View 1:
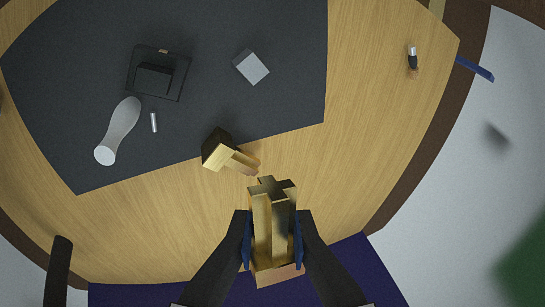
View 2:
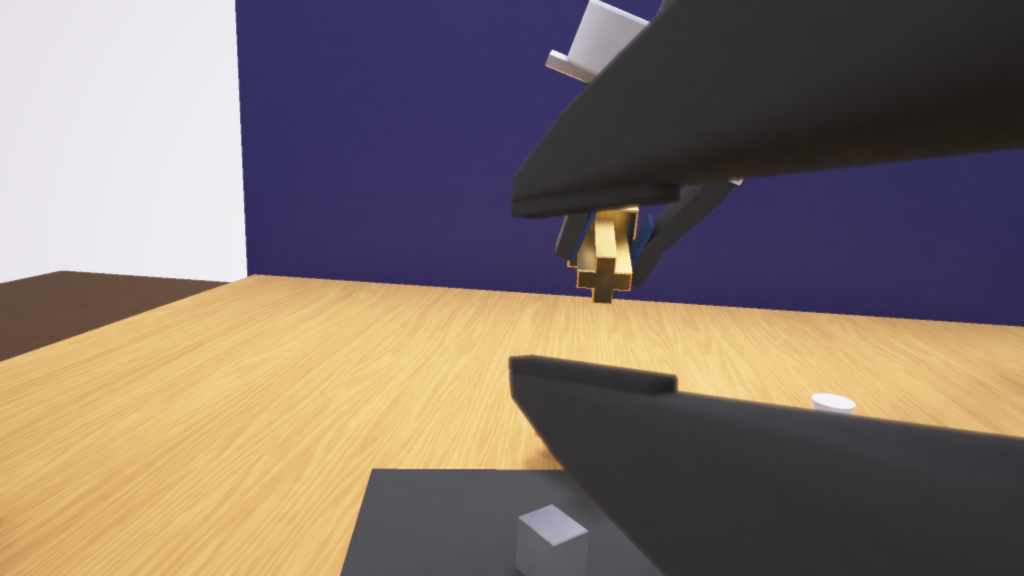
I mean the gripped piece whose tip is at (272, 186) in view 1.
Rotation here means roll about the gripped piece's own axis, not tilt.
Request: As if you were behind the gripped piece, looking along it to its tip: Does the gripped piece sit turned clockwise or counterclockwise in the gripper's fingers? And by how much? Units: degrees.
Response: Clockwise, 20°
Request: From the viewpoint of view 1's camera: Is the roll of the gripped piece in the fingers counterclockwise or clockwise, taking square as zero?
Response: Counterclockwise
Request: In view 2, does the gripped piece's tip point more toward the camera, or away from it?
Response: Toward
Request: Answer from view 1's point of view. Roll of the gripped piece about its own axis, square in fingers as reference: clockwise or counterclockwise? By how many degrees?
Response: Counterclockwise, 20°
